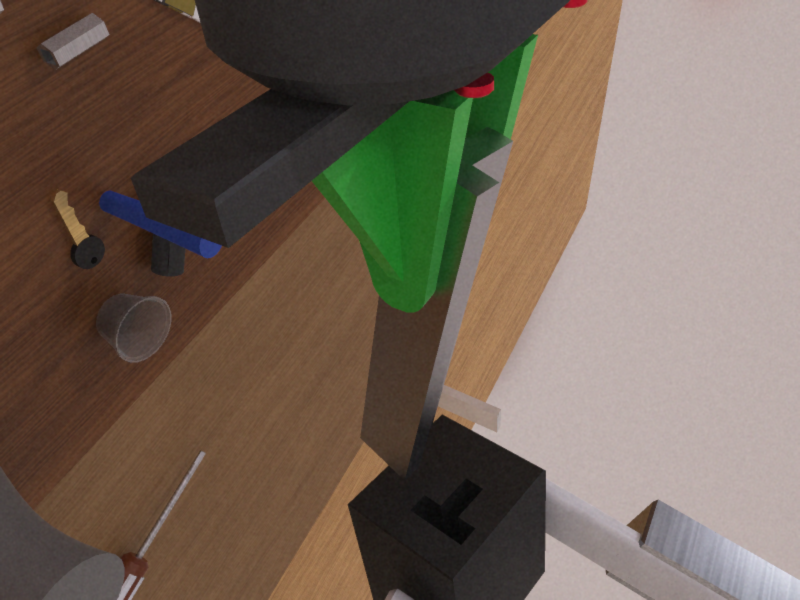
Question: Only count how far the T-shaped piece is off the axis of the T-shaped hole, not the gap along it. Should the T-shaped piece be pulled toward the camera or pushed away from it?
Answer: pulled
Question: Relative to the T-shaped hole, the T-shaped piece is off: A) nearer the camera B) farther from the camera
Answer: B
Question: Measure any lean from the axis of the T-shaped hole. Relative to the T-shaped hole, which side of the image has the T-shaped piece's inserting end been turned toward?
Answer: Left
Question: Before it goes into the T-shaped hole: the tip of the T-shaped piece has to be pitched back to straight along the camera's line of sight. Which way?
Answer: Toward the lens
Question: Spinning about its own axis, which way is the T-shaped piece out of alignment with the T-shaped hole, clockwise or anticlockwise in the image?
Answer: It's out clockwise.
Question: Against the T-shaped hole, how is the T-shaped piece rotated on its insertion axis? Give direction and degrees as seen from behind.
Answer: Clockwise 2°
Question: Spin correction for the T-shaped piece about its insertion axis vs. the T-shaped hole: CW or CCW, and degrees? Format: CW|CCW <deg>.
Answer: CCW 2
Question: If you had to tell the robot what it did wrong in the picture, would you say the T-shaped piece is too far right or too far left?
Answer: I'd say it's too far left.
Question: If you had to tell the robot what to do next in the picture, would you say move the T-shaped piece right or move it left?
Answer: I'd say move it right.
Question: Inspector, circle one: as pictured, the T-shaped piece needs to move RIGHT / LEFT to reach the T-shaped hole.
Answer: Right
